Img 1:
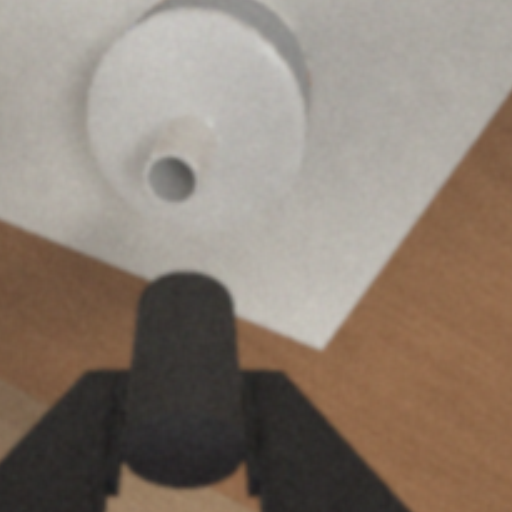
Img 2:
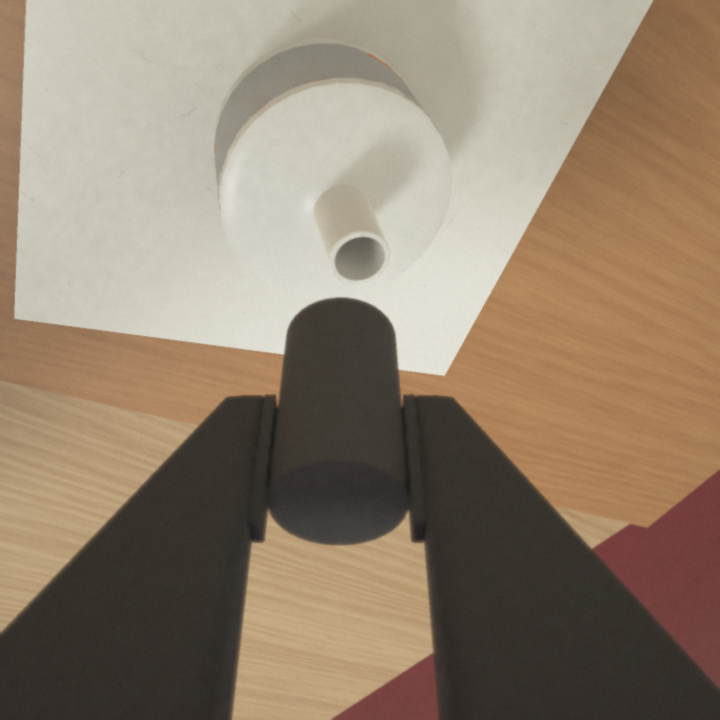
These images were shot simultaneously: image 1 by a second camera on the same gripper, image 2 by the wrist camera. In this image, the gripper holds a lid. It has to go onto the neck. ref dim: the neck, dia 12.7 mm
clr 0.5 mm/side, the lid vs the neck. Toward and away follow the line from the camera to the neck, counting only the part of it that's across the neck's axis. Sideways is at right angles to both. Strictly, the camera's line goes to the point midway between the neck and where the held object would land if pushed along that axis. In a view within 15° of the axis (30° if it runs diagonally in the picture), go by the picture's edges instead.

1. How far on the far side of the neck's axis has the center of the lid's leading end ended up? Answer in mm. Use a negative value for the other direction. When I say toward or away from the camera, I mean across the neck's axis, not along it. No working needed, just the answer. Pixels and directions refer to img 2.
-9.8
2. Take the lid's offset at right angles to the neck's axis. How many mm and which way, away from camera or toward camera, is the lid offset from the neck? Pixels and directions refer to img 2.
9.8 mm toward the camera.
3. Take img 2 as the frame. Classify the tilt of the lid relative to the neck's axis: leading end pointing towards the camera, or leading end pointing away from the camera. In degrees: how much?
3.1° away
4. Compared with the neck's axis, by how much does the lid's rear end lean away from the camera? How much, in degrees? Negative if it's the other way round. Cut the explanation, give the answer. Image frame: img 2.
-3.1
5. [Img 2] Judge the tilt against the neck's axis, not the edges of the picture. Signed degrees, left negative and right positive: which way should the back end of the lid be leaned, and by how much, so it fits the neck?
+10.7°
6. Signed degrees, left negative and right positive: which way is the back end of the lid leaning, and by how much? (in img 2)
-10.7°
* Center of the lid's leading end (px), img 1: (186, 309)
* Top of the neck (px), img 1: (171, 180)
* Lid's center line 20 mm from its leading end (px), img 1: (184, 392)
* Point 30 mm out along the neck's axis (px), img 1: (133, 258)
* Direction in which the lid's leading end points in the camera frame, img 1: [0.00, -0.67, 0.74]
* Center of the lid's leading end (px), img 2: (341, 340)
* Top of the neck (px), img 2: (359, 259)
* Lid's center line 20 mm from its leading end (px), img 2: (339, 436)
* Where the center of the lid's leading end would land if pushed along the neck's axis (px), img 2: (309, 231)
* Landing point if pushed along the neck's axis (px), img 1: (217, 216)
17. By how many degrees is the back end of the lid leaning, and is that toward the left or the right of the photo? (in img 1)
10.6°, toward the right.
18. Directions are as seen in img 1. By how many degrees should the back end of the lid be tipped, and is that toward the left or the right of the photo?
10.6°, toward the left.
